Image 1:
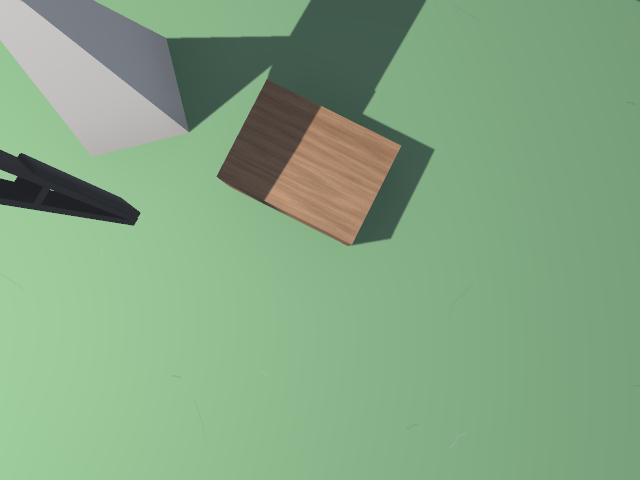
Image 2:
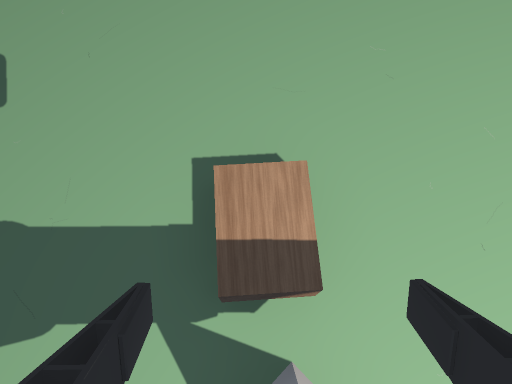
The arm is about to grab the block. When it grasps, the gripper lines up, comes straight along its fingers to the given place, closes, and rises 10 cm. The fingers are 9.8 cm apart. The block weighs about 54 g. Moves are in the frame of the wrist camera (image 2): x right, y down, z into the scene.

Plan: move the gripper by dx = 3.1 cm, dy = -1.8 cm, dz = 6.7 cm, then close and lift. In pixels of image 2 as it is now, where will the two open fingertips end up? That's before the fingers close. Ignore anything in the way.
(239, 234) and (417, 232)

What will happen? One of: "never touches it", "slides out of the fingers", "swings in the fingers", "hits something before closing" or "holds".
hits something before closing

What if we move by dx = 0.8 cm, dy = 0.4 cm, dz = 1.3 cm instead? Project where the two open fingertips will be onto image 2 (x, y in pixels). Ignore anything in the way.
(179, 303) and (415, 300)

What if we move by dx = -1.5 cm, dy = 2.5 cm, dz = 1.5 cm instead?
(124, 352) and (358, 348)
